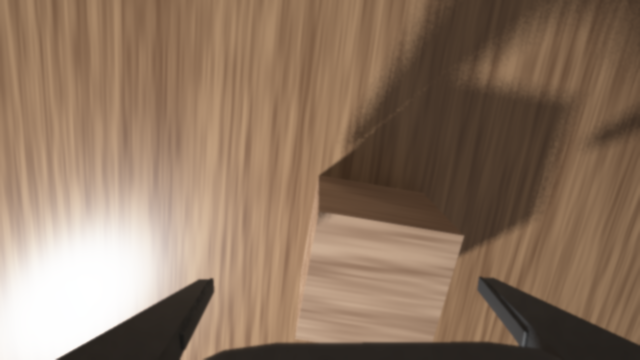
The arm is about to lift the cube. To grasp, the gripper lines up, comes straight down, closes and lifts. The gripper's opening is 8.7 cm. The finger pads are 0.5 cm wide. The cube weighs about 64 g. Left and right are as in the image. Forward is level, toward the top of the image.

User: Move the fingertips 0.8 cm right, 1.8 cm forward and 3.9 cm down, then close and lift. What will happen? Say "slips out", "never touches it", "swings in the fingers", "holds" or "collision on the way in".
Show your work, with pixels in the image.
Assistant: Open fingertips: [256, 197] and [463, 197]
Their height above the table: 1.0 cm
Way in: clear.
The fingers overlap it by 3.8 cm from their tips.
Width at the pads: 4.7 cm
Once gripped, the pads press on it head-on.
Weight: about 64 g
Center of mass: [367, 256], 2.2 cm horizontally from the middle of where it's gripped
The pads can hold that.
Answer: holds
